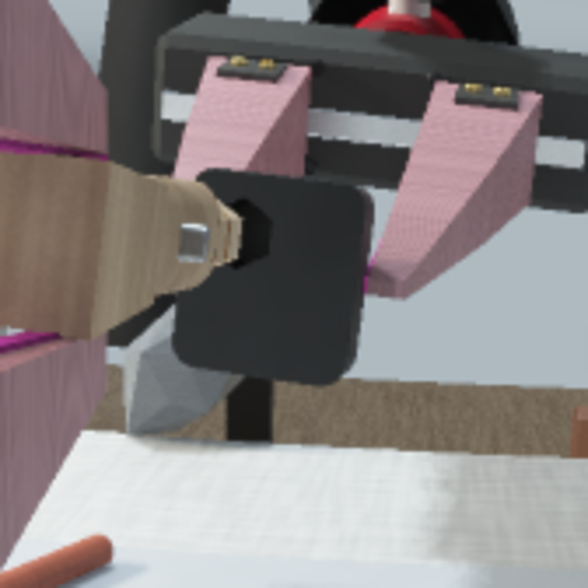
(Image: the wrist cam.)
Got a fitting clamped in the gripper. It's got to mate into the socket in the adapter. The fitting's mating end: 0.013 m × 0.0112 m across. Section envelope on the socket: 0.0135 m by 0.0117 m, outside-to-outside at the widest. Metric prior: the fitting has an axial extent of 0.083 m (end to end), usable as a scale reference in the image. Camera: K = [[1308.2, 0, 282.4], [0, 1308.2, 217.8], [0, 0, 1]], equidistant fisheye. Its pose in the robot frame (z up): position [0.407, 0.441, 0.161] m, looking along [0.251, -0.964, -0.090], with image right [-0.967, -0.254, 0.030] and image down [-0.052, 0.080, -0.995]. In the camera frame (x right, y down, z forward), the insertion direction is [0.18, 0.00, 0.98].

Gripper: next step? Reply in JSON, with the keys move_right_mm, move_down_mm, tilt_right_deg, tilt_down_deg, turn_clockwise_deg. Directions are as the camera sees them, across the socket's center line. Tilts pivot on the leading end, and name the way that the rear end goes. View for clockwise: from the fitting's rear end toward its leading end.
{"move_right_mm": 0.0, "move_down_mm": 0.2, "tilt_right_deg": 0, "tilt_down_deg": 0, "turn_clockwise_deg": 0}
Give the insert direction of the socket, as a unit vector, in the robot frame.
[0.07, -0.99, -0.08]
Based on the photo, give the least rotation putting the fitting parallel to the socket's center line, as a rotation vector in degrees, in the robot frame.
[0, 0, 0]
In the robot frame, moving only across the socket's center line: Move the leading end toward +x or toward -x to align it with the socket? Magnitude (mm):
0.0 mm
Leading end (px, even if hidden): (208, 234)
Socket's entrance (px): (239, 233)
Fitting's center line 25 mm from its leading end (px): (169, 235)
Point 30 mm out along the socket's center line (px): (201, 235)
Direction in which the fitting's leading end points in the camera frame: [0.18, 0.00, 0.98]
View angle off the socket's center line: 12°
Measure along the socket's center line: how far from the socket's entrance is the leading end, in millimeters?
Can't tell exactly from nearly end-on: probably 8 to 34 mm. A side view would help.
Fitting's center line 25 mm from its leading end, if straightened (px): (169, 236)
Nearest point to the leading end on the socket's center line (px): (208, 235)
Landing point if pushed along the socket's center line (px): (240, 232)
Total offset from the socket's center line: 0.2 mm
